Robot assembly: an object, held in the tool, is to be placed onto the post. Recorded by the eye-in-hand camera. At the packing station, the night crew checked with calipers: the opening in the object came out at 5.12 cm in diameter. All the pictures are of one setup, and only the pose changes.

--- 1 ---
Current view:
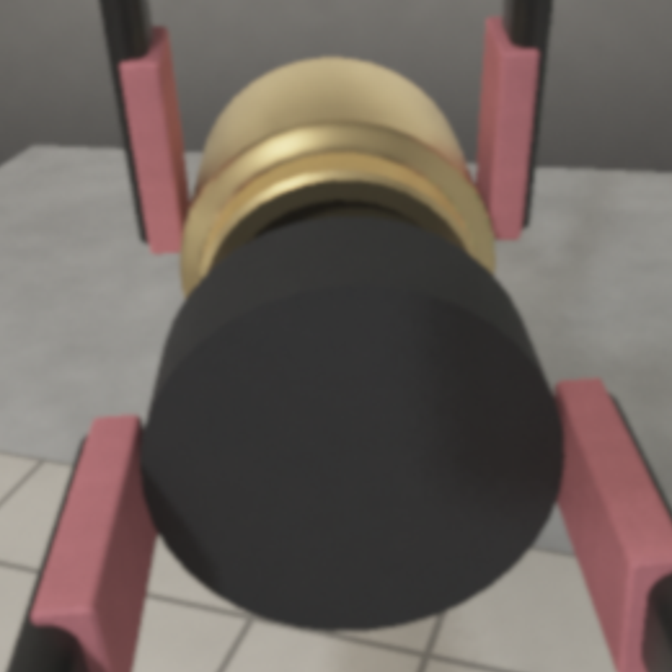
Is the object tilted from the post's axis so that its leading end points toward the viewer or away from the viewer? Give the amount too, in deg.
0°

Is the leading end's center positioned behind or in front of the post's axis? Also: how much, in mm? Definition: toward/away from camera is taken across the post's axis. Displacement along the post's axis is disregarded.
0.0 mm

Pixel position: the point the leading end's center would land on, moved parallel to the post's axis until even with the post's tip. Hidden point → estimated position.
[342, 311]

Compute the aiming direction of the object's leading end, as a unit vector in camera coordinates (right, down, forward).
[-0.06, -0.51, 0.86]

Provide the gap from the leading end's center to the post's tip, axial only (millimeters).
25.4 mm

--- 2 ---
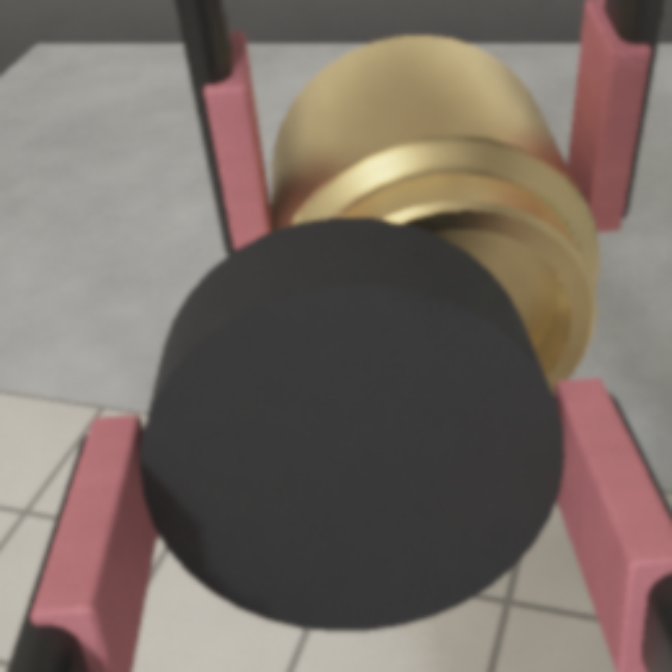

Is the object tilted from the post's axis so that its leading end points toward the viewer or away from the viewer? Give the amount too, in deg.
away, 9°

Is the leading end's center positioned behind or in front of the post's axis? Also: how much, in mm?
in front, 6.3 mm

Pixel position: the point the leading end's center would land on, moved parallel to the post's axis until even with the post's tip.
[341, 323]

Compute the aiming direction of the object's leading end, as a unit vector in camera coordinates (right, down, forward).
[-0.06, -0.51, 0.86]

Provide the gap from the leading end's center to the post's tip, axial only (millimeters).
16.8 mm

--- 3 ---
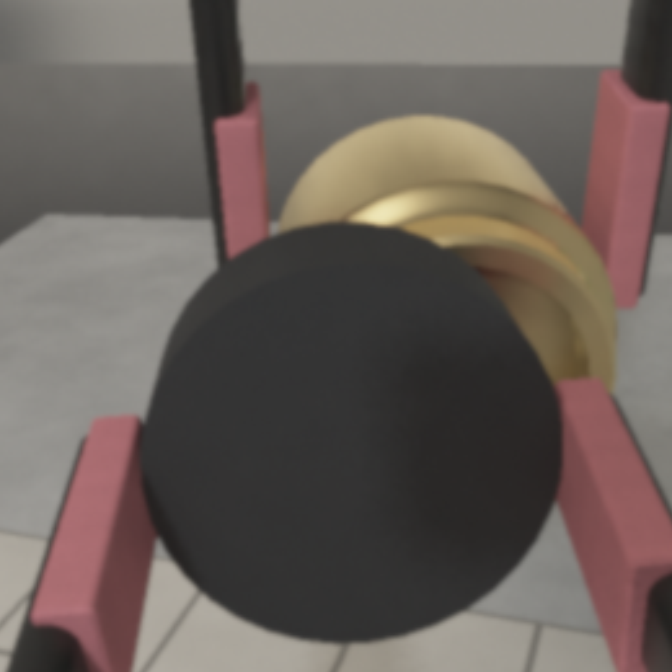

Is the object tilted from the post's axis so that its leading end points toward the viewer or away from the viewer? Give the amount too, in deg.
away, 5°

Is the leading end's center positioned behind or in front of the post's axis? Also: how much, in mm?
in front, 3.7 mm

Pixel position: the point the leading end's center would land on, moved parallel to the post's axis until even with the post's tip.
[344, 393]

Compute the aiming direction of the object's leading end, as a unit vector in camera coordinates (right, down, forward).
[-0.09, -0.37, 0.92]

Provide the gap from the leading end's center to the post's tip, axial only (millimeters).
2.5 mm

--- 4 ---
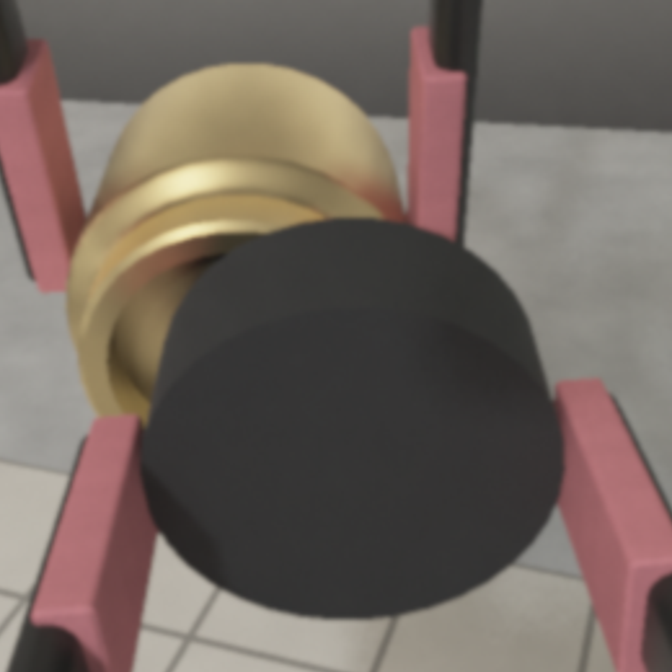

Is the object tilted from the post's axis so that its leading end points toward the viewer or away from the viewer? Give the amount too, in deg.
toward, 3°

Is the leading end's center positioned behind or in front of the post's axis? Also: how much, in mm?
in front, 1.6 mm

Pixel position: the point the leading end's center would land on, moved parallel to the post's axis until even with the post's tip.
[348, 362]

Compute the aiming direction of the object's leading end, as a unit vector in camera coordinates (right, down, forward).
[-0.04, -0.60, 0.80]

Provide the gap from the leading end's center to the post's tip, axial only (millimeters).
5.3 mm

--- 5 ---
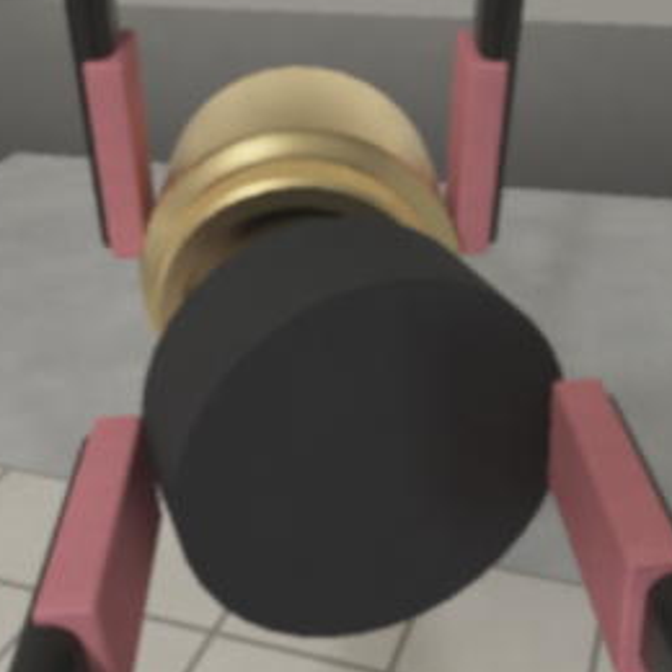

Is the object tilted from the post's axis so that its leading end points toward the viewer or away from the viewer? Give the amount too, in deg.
0°

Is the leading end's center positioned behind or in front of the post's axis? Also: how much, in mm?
behind, 0.2 mm

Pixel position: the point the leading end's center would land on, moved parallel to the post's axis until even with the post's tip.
[325, 321]

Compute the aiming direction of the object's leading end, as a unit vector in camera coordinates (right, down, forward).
[-0.37, -0.46, 0.80]

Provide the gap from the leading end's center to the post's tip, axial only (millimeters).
23.6 mm

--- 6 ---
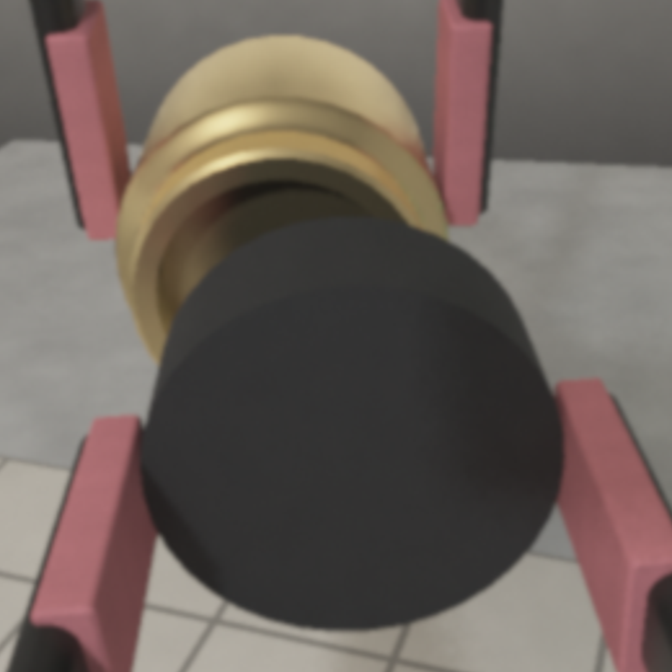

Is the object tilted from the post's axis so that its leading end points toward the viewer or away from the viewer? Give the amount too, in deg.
0°

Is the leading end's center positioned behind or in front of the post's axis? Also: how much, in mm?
behind, 5.9 mm

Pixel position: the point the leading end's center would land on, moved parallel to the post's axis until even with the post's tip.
[343, 331]

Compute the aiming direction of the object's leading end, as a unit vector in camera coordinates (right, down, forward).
[-0.06, -0.51, 0.86]

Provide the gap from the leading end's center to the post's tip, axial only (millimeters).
18.5 mm
